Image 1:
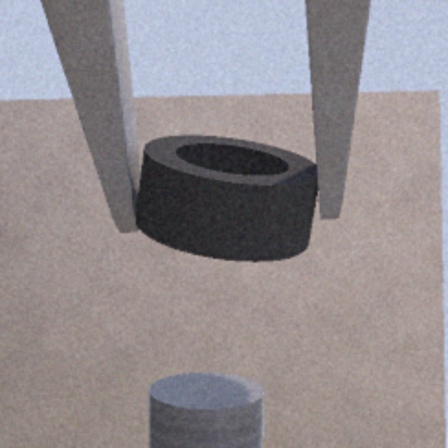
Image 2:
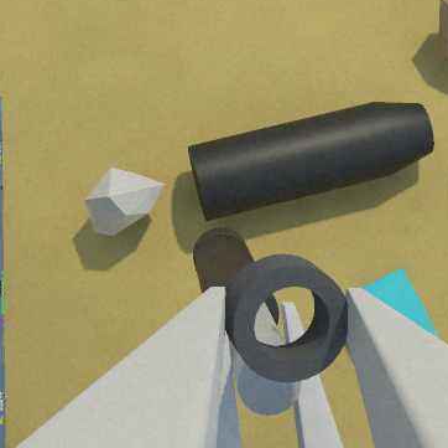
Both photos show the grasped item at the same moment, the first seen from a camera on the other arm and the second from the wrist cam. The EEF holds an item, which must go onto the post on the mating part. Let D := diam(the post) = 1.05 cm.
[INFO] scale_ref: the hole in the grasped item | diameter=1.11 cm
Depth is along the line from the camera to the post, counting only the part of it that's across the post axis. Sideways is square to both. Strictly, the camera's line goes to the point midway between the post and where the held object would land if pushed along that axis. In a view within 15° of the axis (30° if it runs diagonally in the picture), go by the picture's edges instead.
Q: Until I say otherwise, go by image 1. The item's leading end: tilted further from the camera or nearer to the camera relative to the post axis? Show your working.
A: If it were straight, the item would be seen about 77° from end-on
It's seen about 73° from end-on
Its back end leans 77 - 73 = 4° nearer to the camera, so its leading end points further from the camera
Final answer: Further
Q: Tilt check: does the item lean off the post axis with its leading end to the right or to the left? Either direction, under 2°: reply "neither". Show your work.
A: Leading end at [221, 233]
10 mm back along its center line: [236, 134]
If it were straight, that would be at [222, 132]
The difference has a component of 13.3 px to the right
At about 10.42 px/mm, that's 13.3 / 10.42 = 1.3 mm
Its back end leans asin(1.3 / 10) = 7° that way, so its leading end points to the left
Final answer: Left
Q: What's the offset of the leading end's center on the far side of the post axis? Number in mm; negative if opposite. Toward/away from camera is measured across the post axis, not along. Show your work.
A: Image 1: leading end at [221, 233], post at [206, 390]
Image 2: leading end at [279, 309], post at [269, 384]
Let g be the gap along the axis, d the offset away from image 1's camera, and s the offset to the right in image 1
s ≈ 1.2 mm
In image 1 it looks 15.4 mm out along the axis: 0.95 g + 0.32 d = 15.4
In image 2 it looks -9.6 mm out along the axis: 0.31 g - 0.91 d + 0.26 s = -9.6
Solving: g = 11.3 mm, d = 14.7 mm
Final answer: 14.7
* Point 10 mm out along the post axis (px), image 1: [207, 284]
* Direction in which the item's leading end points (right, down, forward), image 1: [-0.12, 0.93, 0.36]
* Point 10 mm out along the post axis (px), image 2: [276, 403]
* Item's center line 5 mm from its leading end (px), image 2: [287, 319]
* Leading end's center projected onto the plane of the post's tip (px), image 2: [270, 294]
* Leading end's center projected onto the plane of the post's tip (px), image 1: [220, 343]
